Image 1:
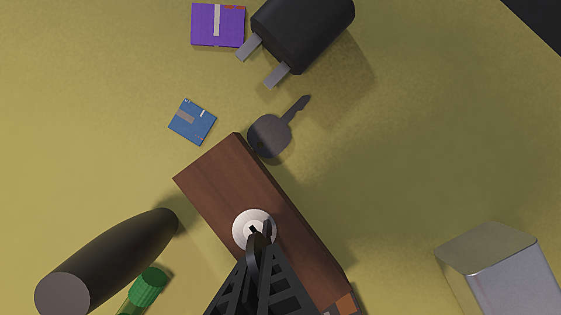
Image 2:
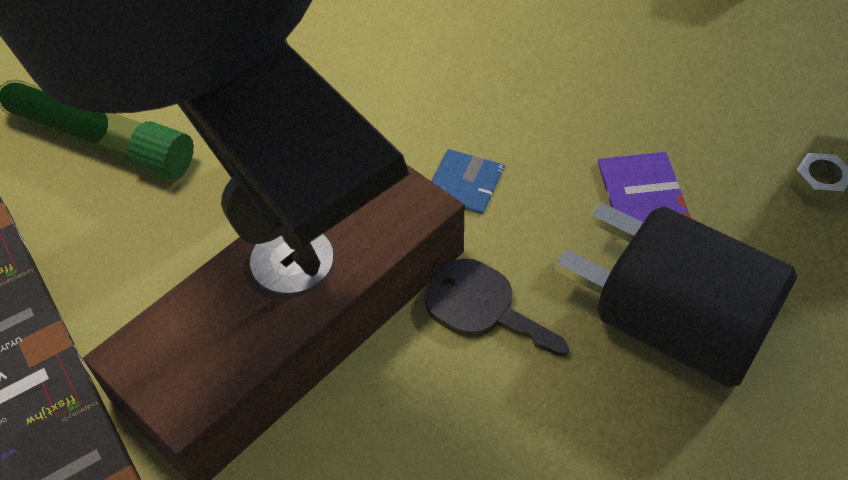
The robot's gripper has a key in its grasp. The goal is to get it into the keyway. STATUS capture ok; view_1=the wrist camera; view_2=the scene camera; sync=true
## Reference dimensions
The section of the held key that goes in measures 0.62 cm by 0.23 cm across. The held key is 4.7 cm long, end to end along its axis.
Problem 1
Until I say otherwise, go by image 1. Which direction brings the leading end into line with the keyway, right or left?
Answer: left
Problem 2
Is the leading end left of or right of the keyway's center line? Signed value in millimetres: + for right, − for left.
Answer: +6.6
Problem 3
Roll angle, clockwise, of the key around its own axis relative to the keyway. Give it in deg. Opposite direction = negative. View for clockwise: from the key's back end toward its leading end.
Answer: +11.3
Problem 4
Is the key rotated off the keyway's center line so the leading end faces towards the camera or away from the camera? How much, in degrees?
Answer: towards, 9.8°
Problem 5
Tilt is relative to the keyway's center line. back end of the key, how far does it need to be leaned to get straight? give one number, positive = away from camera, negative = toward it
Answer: -9.8°
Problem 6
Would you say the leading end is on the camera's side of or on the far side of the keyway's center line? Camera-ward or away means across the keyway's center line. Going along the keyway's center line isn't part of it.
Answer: camera's side
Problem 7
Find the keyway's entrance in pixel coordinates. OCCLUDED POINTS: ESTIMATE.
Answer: (254, 230)
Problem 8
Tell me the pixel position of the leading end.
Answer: (268, 221)
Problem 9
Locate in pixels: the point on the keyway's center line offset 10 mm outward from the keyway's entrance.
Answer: (252, 238)
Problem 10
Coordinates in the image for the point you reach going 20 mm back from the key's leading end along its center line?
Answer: (266, 243)
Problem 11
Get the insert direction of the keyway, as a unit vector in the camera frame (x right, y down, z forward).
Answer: [-0.01, -0.07, 1.00]
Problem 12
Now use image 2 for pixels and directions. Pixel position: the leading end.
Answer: (312, 272)
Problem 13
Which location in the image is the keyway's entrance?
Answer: (291, 257)
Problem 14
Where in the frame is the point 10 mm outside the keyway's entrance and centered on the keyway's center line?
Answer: (286, 237)
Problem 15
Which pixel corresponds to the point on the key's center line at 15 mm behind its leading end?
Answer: (296, 242)
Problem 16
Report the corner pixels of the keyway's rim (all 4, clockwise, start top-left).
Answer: (279, 262), (297, 248), (303, 253), (286, 267)
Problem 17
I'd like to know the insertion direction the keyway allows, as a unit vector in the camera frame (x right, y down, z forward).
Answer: [0.02, 0.60, 0.80]
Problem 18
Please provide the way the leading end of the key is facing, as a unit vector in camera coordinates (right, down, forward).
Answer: [0.19, 0.57, 0.80]
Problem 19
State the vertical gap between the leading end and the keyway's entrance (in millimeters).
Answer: 1.9 mm
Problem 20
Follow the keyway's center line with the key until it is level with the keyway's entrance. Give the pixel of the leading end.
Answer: (313, 276)
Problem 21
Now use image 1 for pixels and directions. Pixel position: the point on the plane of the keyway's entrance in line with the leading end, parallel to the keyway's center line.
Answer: (268, 220)
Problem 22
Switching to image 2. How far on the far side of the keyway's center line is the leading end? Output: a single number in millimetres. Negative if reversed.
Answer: -8.1
